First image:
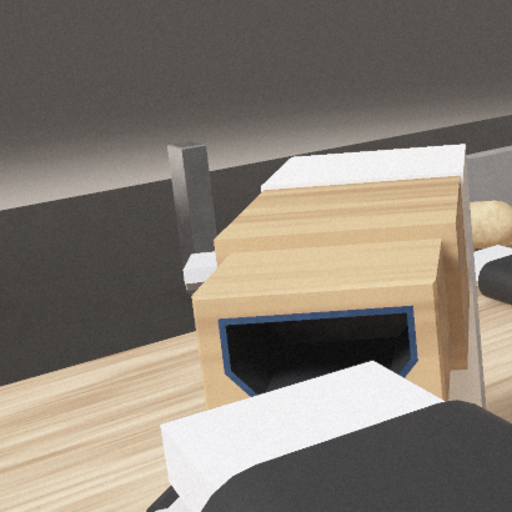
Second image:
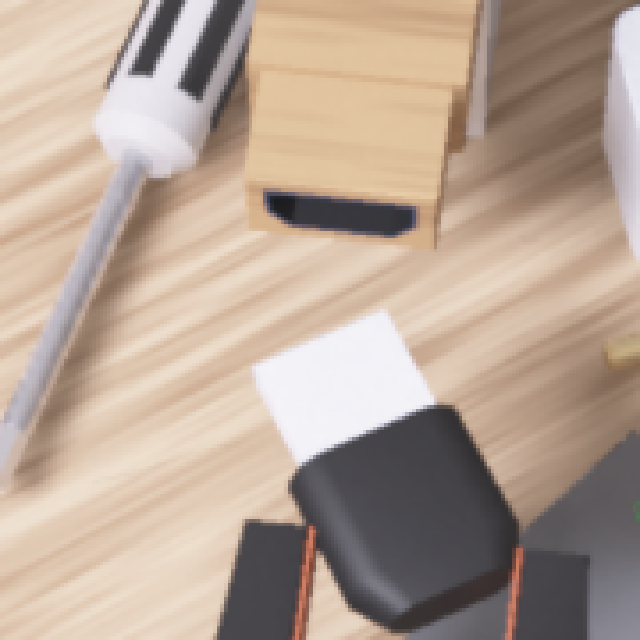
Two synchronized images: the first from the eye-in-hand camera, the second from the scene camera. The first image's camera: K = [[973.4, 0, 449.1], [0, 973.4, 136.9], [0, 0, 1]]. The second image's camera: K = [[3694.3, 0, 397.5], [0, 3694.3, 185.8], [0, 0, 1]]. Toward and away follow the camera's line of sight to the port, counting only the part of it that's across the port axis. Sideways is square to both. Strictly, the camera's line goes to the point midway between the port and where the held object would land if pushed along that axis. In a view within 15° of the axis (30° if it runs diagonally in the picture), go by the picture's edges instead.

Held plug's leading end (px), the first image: (277, 434)
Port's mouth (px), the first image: (319, 356)
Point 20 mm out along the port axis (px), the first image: (286, 436)
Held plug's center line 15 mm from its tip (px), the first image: (345, 494)
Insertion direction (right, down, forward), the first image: [0.03, -0.16, 0.99]
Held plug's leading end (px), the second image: (320, 351)
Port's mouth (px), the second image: (341, 215)
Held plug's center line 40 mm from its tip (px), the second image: (442, 581)
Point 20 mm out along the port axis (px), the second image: (322, 337)
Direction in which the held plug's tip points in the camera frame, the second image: [-0.43, -0.77, 0.47]
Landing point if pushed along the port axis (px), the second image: (341, 209)
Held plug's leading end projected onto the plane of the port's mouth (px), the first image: (318, 342)

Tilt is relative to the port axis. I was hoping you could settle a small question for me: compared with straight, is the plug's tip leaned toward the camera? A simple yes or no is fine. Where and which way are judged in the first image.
No

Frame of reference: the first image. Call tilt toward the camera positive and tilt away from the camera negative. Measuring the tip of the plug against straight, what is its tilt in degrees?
-19°

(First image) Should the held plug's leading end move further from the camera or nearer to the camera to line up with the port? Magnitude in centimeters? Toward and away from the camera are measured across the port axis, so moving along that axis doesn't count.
Further, 0.16 cm

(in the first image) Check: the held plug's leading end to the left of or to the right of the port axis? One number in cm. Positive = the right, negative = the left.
-0.08

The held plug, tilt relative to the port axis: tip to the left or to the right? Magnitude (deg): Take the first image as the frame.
Left, 27°

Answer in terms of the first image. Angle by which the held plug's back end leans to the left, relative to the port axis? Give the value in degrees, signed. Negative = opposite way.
-27

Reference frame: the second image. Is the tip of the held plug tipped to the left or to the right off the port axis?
Left

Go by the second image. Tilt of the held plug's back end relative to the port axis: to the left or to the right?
Right
